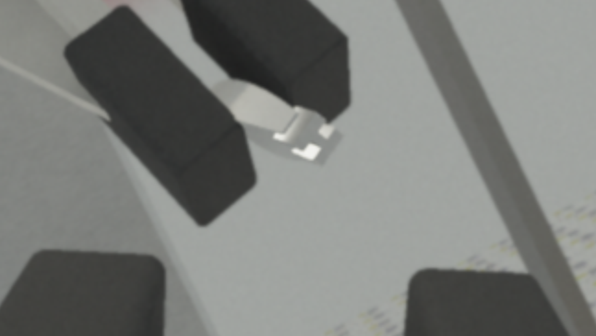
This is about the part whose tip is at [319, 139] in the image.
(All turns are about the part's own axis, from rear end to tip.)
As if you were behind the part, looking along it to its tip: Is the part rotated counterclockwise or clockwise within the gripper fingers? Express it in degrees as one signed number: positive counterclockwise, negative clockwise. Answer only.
-16

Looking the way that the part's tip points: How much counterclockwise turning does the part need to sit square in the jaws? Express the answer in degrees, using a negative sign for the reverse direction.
16

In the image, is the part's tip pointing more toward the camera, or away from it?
Toward
